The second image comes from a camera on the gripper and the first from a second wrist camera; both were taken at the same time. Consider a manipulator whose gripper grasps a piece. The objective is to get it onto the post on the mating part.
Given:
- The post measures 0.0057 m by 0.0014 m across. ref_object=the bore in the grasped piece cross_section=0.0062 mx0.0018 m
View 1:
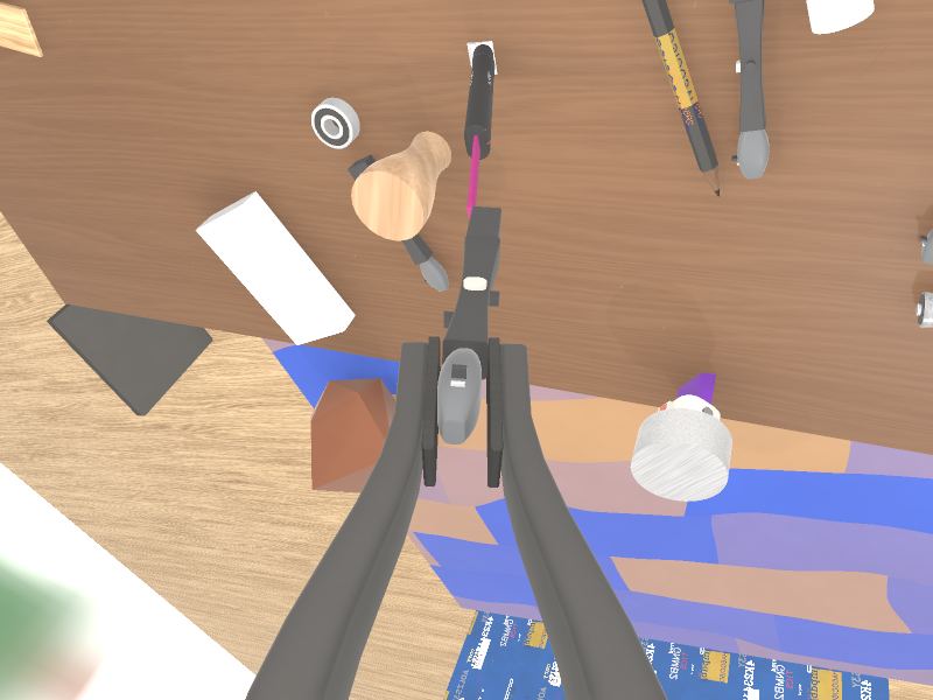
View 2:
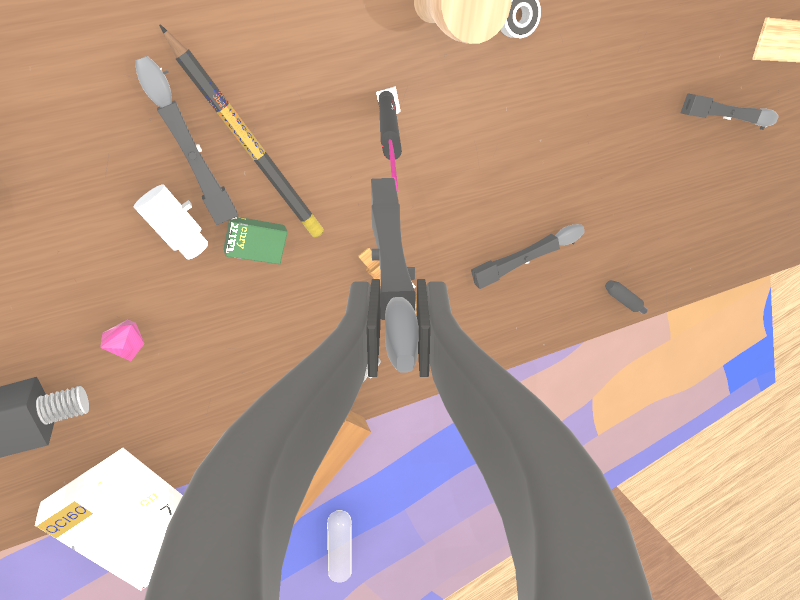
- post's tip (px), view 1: (470, 215)
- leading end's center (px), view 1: (485, 228)
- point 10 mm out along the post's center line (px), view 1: (469, 235)
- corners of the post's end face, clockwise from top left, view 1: (466, 207), (471, 206), (475, 224), (470, 225)
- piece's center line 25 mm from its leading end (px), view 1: (478, 273)
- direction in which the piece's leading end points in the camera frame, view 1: [0.09, -0.59, 0.80]
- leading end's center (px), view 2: (382, 194)
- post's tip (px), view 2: (395, 184)
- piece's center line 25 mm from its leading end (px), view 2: (388, 233)
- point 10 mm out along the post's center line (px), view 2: (396, 195)
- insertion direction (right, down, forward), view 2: [-0.04, -0.53, 0.84]
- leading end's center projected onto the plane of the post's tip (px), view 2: (382, 187)
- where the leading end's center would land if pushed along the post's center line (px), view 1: (486, 214)
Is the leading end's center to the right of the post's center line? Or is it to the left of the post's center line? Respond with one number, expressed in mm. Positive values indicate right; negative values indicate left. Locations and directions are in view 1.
4.3
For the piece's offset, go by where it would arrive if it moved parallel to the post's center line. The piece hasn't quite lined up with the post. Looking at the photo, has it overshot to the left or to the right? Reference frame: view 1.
It has overshot to the right.
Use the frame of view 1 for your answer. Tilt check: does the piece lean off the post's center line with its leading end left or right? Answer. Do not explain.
right
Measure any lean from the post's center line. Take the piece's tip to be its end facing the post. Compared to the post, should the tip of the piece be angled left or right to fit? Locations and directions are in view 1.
Left.
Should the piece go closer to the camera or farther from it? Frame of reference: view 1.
Farther
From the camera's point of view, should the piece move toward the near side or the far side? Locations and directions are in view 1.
Toward the far side.
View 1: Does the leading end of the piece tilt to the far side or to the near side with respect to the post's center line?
far side
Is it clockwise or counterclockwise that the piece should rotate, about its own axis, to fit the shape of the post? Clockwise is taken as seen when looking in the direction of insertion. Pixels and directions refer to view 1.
counterclockwise
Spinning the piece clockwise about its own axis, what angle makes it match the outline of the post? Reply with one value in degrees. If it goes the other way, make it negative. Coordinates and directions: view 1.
-12
